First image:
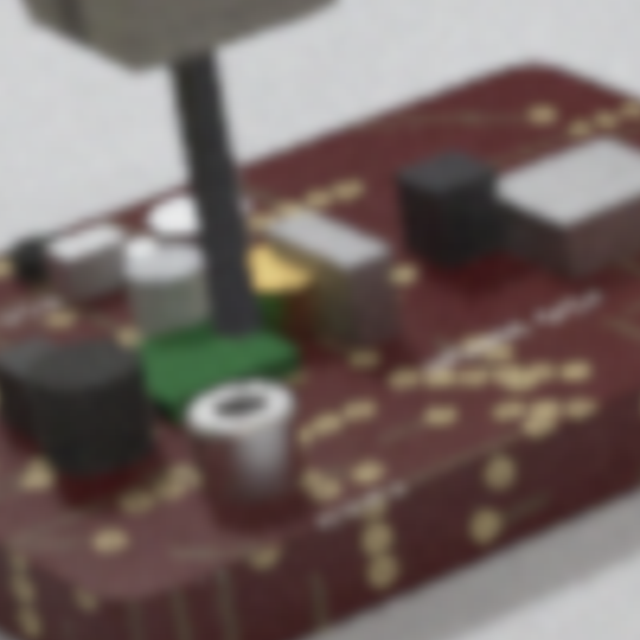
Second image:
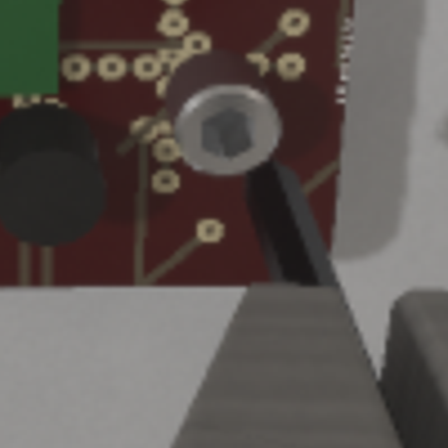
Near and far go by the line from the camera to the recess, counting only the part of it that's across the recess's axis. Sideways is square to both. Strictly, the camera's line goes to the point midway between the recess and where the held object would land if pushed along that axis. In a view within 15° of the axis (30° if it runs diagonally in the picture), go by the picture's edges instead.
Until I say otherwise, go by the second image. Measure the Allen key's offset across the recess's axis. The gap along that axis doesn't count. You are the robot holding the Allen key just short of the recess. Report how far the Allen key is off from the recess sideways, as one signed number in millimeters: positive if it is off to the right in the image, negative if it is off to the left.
+1 mm

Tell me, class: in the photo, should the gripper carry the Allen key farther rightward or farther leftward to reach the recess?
It should carry it farther leftward.
